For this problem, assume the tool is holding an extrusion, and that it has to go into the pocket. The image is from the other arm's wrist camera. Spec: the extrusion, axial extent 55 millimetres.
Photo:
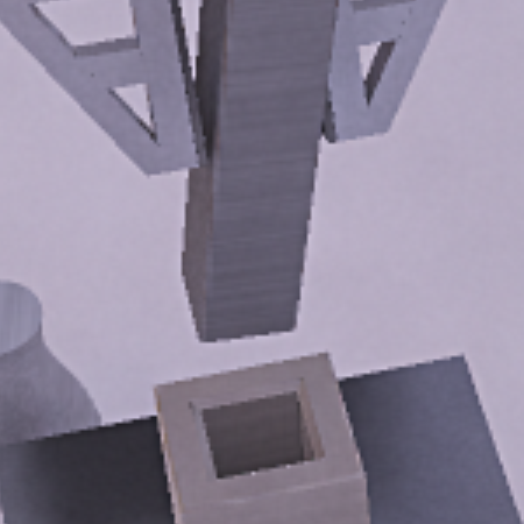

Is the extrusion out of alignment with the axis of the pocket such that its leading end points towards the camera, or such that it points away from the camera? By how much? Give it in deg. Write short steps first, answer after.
If it were straight, the extrusion would be seen about 47° from end-on
It's seen about 37° from end-on
Its rear end leans 47 - 37 = 10° towards the camera, so its leading end points away from the camera
Answer: Away, 10°

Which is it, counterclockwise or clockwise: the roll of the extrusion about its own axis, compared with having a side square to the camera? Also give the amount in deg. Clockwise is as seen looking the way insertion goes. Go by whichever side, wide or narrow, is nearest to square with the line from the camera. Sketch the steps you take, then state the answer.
Across its leading end, its midline runs from x=189, y=303 to x=286, y=291
Square to the camera, that would run from x=188, y=292 to x=287, y=302
So it's rolled about 16° counterclockwise
Answer: Counterclockwise, 16°

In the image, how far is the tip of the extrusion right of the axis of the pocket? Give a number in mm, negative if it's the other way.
-0.1

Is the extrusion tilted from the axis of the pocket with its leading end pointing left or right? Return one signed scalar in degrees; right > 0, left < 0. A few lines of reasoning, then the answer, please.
Leading end at x=238, y=297
30 mm back along its center line: x=257, y=105
If it were straight, that would be at x=207, y=65
The difference has a component of 44.3 px right
At about 10.82 px/mm, that's 44.3 / 10.82 = 4.1 mm
Its rear end leans asin(4.1 / 30) = 8° that way, so its leading end points left
Answer: -8

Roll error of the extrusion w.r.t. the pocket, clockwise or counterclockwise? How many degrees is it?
Counterclockwise, 2°

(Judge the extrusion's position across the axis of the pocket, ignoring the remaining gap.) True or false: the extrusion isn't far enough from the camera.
False

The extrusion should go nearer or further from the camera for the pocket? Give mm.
Nearer, 4.0 mm.

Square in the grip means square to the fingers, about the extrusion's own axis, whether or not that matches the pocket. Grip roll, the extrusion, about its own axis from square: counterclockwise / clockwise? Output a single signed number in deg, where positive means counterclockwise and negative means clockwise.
1
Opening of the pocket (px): x=256, y=428
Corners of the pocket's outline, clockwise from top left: x=199, y=403, x=296, y=384, x=315, y=453, x=216, y=473
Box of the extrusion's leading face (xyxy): [179, 252, 297, 343]
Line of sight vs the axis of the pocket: 44°
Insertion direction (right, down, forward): [0.00, 0.72, 0.70]
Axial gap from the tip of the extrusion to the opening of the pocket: 15.1 mm
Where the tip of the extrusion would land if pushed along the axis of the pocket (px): x=252, y=401
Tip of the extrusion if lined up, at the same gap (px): x=242, y=324
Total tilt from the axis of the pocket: 14°
